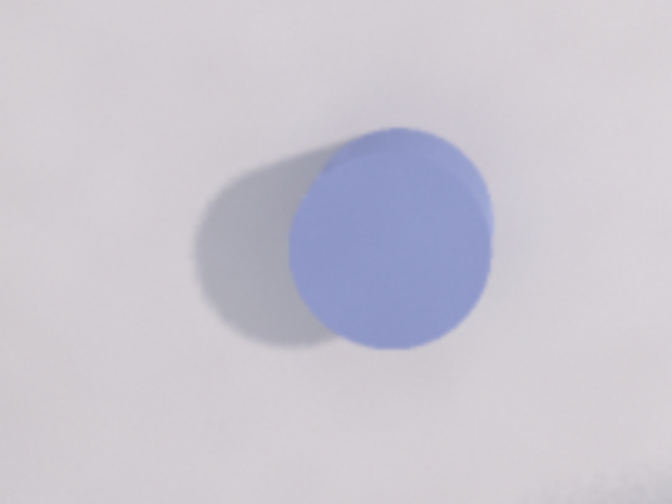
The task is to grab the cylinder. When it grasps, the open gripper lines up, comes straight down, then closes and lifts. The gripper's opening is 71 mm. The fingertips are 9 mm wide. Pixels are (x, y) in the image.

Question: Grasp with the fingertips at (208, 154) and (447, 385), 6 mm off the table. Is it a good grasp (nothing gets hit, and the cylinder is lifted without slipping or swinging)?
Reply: No
